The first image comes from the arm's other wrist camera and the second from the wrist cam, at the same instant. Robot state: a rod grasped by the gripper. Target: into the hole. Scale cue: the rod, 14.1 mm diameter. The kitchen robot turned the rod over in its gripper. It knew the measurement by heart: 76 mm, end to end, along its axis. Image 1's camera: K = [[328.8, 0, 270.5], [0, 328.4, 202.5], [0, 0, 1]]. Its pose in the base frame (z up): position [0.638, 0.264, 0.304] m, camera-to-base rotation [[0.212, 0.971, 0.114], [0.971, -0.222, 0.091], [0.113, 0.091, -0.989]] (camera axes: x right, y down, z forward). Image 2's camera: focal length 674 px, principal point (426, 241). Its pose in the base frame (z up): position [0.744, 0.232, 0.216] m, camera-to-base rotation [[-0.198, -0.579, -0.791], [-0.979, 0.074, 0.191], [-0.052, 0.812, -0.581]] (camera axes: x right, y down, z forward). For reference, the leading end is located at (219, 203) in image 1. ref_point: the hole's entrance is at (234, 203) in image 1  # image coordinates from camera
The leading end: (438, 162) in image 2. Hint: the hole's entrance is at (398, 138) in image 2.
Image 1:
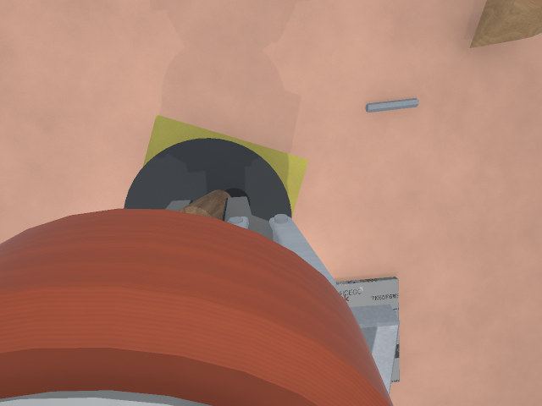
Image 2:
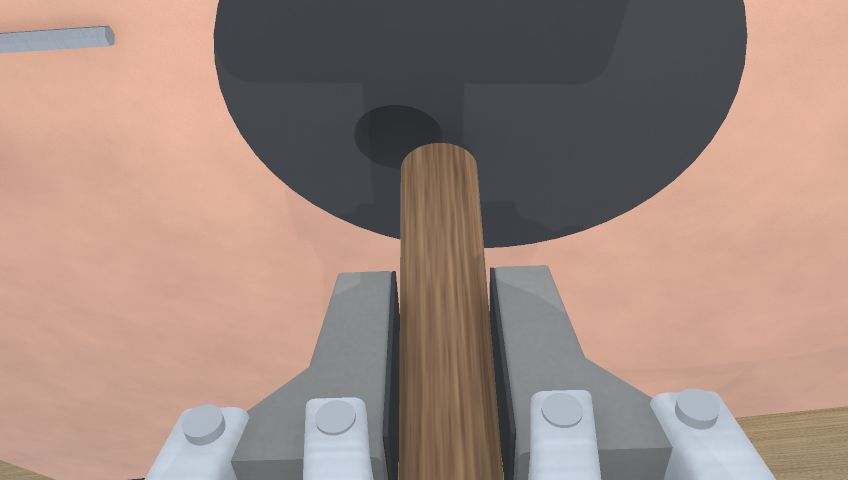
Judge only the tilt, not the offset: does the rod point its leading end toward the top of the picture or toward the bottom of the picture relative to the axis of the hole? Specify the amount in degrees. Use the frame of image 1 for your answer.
1° up

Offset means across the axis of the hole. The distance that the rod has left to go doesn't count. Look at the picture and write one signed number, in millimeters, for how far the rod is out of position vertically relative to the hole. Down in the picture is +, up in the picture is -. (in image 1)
-1 mm

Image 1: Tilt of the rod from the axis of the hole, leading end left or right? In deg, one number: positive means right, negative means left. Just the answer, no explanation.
4

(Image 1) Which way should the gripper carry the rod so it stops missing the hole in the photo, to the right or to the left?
It should carry it to the right.

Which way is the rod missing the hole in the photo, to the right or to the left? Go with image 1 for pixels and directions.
It's missing it to the left.
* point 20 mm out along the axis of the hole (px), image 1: (234, 207)
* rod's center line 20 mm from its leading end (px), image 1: (214, 207)
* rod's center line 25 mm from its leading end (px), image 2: (442, 273)
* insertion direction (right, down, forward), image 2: [0.05, -0.81, 0.58]
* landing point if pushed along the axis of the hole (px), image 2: (439, 144)
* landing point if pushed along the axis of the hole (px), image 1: (219, 202)

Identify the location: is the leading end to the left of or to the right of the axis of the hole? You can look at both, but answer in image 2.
right
